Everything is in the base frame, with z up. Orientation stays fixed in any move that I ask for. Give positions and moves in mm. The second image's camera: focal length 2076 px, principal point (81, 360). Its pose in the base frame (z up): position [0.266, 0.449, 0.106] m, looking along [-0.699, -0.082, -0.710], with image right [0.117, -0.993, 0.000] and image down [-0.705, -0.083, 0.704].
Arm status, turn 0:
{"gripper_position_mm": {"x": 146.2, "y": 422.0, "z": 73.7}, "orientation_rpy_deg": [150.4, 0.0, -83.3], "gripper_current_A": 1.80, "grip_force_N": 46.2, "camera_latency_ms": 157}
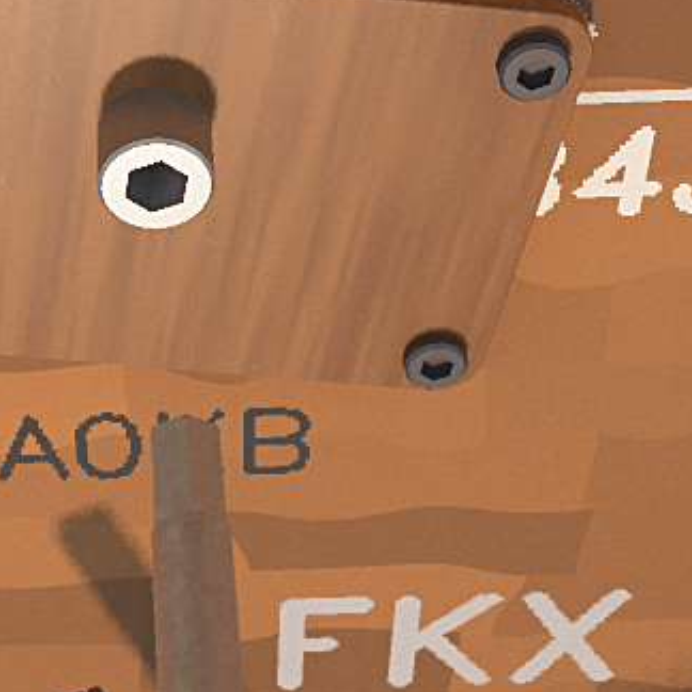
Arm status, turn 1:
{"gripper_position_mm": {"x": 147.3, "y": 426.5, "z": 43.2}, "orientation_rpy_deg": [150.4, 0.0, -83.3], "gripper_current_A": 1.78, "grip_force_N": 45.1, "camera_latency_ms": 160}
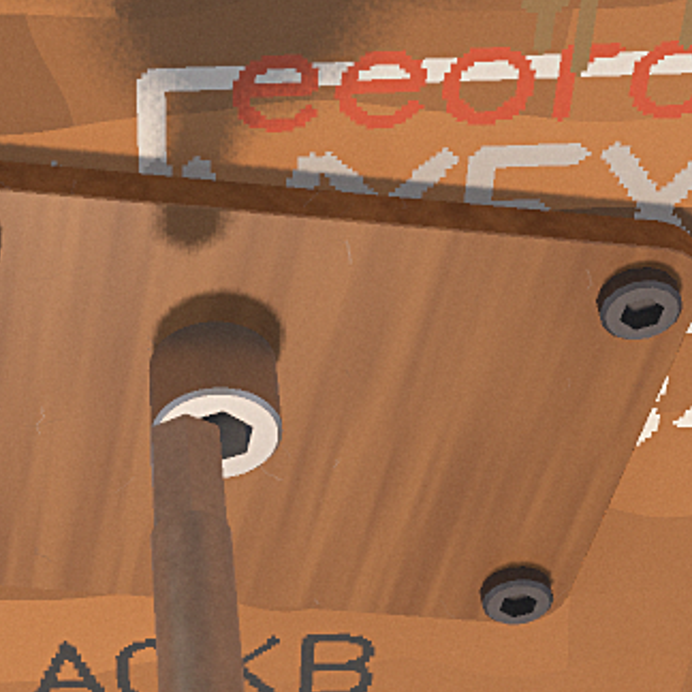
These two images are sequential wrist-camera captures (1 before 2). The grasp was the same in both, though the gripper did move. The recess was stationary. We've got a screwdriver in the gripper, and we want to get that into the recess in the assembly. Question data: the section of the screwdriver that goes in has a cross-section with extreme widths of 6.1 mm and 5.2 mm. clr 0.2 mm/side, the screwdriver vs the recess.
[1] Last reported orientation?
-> [150.4, 0.0, -83.3]
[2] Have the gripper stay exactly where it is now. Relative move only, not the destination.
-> {"x": 0.0, "y": 0.0, "z": 0.0}
